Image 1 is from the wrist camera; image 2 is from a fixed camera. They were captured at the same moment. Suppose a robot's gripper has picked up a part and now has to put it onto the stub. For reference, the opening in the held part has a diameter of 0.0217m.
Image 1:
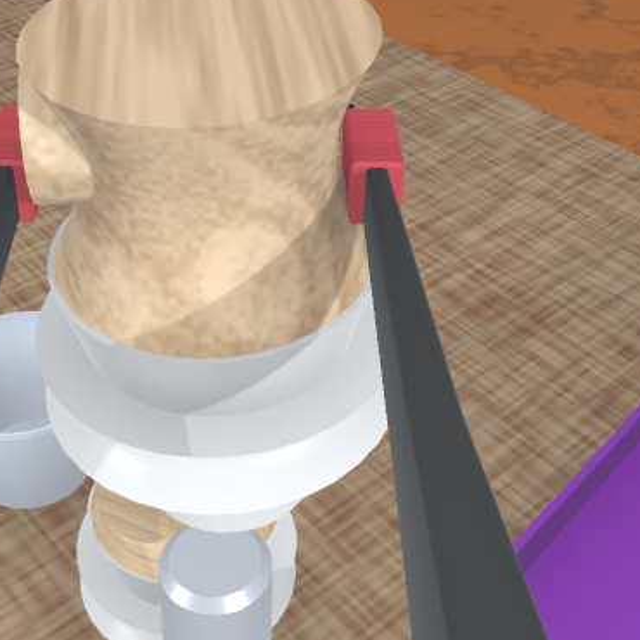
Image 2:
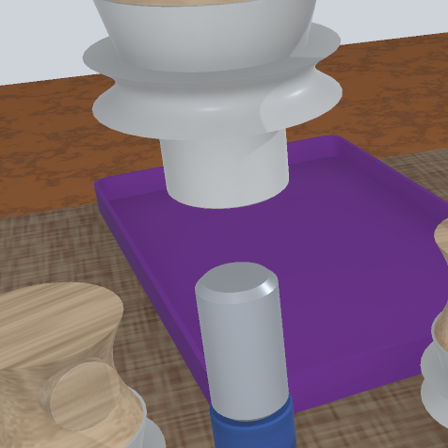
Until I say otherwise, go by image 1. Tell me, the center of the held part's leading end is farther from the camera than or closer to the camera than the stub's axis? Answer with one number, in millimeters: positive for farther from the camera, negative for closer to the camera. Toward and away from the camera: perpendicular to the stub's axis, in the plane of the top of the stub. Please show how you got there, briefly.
Image 1: leading end at [230, 462], stub at [215, 557]
Image 2: leading end at [228, 183], stub at [235, 276]
Let g be the gap along the axis, d the offset away from image 1's camera, and s the offset to the right in image 1
s ≈ 2.9 mm
In image 1 it looks 14.9 mm out along the axis: 0.62 g + 0.78 d - 0.01 s = 14.9
In image 2 it looks 22.1 mm out along the axis: 0.89 g + 0.21 d + 0.39 s = 22.1
Solving: g = 23.4 mm, d = 0.5 mm
So: 0.5
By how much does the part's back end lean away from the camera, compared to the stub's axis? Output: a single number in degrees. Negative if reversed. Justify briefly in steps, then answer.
Leading end at [230, 462]
50 mm back along its center line: [213, 222]
If it were straight, that would be at [226, 215]
The difference has a component of 6.3 px closer to the camera
At about 4.01 px/mm, that's 6.3 / 4.01 = 1.6 mm
Its back end leans asin(1.6 / 50) = 2° that way, so its leading end points farther from the camera
So: -2
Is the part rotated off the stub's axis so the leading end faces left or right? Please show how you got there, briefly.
Leading end at [230, 462]
50 mm back along its center line: [213, 222]
If it were straight, that would be at [226, 215]
The difference has a component of 13.4 px left
At about 7.02 px/mm, that's 13.4 / 7.02 = 1.9 mm
Its back end leans asin(1.9 / 50) = 2° that way, so its leading end points right
So: right
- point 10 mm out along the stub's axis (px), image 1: [214, 519]
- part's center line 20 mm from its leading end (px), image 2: [219, 101]
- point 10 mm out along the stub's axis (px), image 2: [231, 239]
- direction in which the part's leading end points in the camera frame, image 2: [0.03, 0.86, 0.50]
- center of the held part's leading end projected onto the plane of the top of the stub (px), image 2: [238, 271]
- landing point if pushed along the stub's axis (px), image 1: [231, 554]
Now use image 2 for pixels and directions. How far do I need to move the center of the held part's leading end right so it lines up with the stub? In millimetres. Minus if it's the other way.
-0.9
